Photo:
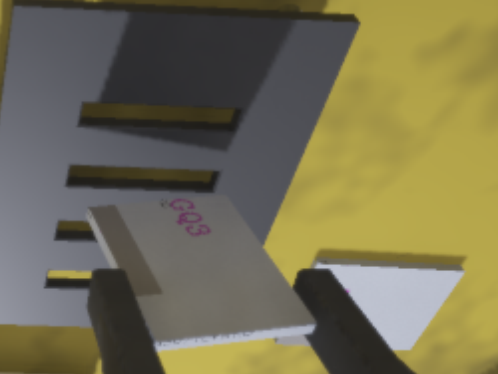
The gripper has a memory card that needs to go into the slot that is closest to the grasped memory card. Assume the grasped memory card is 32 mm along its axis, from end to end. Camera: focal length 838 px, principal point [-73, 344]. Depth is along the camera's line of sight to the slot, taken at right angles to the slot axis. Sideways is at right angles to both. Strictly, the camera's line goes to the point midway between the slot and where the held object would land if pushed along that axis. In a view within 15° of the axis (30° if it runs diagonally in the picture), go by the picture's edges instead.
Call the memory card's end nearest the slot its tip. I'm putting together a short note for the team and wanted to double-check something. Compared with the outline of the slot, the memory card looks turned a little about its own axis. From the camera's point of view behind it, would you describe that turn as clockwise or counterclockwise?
Counterclockwise
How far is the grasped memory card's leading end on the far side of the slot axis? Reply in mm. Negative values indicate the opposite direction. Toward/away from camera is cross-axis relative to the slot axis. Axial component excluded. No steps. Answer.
0
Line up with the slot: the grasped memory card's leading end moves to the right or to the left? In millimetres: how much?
Left, 1 mm
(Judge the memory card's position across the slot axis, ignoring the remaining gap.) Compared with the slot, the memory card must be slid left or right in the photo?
Left
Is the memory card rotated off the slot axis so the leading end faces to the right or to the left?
Left
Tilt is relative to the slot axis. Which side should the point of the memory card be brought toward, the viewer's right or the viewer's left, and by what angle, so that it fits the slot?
The viewer's right, 8°
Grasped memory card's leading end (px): [156, 205]
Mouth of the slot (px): [143, 178]
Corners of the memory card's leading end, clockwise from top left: [87, 206], [225, 193], [222, 204], [86, 216]
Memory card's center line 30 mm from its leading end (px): [230, 328]
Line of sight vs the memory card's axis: 43°
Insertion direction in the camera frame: [-0.01, -0.72, 0.70]
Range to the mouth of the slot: 15.3 cm
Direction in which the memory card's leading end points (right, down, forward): [-0.16, -0.70, 0.69]
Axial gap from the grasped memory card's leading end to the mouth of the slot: 7 mm
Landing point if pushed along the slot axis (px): [147, 179]
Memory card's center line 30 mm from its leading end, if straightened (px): [197, 331]
